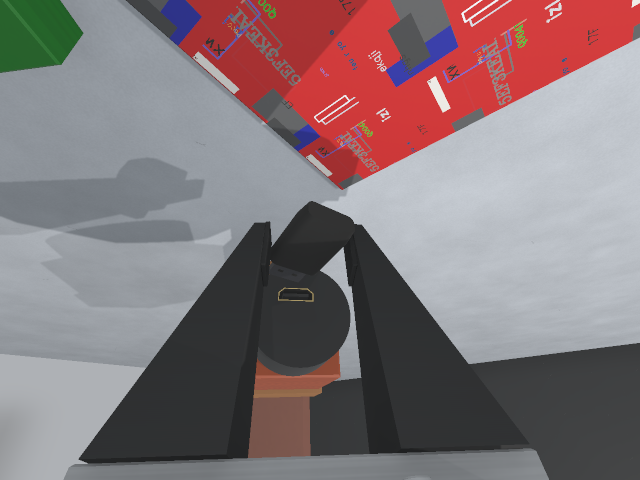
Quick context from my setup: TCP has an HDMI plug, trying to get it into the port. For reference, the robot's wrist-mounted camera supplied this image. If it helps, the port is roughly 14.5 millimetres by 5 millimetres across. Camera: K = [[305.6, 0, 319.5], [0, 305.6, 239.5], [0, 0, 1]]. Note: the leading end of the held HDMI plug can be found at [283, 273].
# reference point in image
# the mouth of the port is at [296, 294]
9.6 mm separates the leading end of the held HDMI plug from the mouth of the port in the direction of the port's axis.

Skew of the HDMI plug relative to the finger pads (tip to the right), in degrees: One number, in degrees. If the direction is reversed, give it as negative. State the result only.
-28
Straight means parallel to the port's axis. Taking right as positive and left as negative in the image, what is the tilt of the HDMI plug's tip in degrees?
-18°
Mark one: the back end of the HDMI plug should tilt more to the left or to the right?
left
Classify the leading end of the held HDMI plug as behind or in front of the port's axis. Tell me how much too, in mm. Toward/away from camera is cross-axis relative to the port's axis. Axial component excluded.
3.4 mm behind
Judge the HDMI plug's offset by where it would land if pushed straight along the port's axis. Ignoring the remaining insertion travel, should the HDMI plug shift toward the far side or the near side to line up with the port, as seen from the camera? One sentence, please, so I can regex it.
It should shift toward the near side.
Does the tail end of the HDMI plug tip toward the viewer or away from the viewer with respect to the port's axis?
Away
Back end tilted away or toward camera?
away
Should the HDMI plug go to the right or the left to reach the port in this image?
The right
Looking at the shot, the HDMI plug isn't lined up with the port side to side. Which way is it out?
Left
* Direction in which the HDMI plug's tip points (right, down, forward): [-0.52, 0.59, 0.62]
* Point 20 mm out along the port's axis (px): [302, 275]
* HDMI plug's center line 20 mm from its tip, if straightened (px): [287, 250]
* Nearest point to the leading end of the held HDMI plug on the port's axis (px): [298, 286]
